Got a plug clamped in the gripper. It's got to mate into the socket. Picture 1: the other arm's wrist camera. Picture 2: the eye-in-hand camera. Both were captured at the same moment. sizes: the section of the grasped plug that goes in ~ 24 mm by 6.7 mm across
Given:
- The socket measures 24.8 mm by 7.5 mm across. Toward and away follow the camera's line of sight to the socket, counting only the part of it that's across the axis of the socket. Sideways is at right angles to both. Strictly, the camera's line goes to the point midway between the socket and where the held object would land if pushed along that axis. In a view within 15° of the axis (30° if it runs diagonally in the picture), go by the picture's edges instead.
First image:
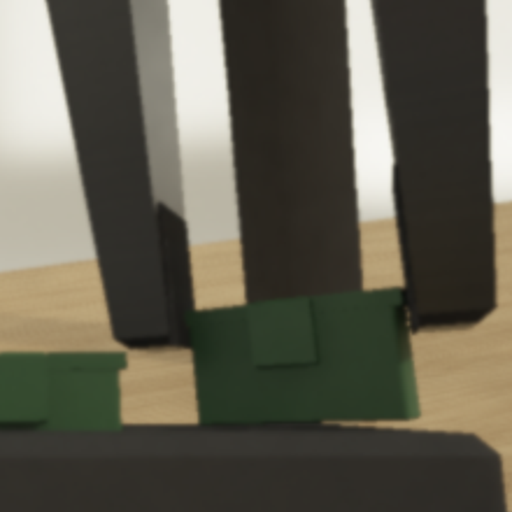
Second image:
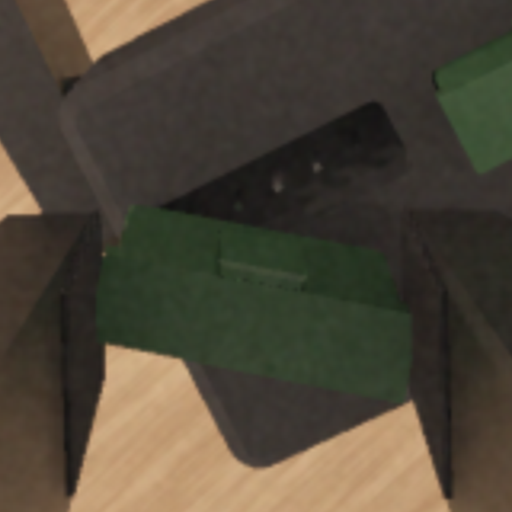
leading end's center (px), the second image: (250, 261)
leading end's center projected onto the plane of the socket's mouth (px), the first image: (304, 427)
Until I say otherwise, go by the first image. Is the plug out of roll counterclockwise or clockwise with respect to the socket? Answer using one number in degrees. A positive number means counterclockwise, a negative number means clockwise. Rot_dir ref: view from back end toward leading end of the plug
-38
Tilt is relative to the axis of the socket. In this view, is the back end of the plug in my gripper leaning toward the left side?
Yes
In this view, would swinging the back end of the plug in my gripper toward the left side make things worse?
Yes
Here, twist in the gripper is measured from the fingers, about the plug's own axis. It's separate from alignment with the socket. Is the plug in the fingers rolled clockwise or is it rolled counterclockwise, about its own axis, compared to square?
clockwise
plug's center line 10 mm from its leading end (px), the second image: (252, 304)
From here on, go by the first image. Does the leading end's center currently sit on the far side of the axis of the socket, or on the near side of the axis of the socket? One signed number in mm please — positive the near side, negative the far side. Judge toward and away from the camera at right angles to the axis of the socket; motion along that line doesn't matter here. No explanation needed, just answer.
-6
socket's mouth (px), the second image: (277, 192)
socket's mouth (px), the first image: (273, 428)
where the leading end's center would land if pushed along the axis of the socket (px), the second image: (251, 259)
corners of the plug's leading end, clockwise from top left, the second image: (130, 201), (385, 251), (372, 322), (118, 271)
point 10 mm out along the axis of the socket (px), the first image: (267, 341)
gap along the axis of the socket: 1 mm
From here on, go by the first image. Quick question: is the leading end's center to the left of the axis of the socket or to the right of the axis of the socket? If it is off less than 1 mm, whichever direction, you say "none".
right
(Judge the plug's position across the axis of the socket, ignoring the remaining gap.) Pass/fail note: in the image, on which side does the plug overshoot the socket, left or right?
Right
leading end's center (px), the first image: (303, 422)
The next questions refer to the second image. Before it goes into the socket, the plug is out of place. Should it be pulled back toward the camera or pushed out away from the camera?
Pulled back
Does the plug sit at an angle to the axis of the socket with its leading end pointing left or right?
left
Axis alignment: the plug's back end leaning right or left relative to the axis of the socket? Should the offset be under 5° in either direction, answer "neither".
neither
